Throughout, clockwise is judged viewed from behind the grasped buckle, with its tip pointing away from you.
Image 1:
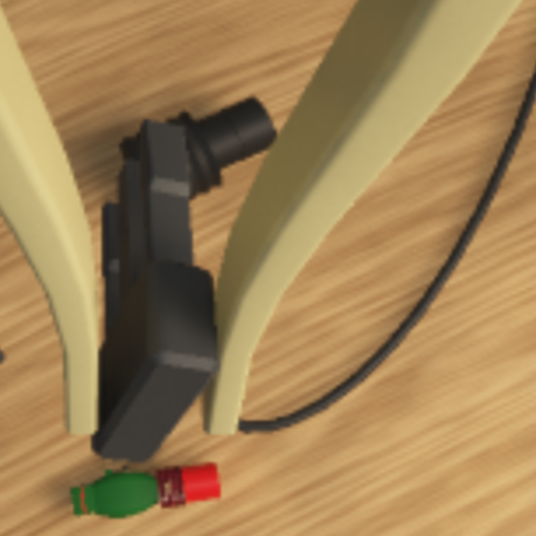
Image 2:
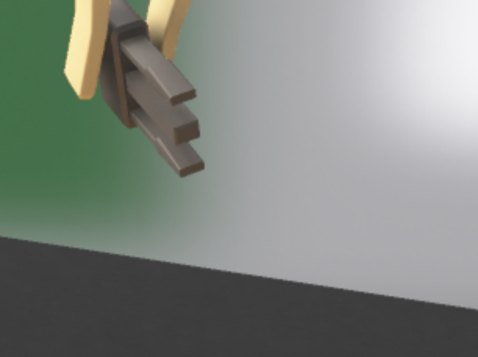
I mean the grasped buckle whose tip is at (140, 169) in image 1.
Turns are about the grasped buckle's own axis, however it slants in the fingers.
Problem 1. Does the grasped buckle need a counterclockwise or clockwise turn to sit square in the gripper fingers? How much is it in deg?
15.7° counterclockwise
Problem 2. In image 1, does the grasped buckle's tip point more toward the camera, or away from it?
Away
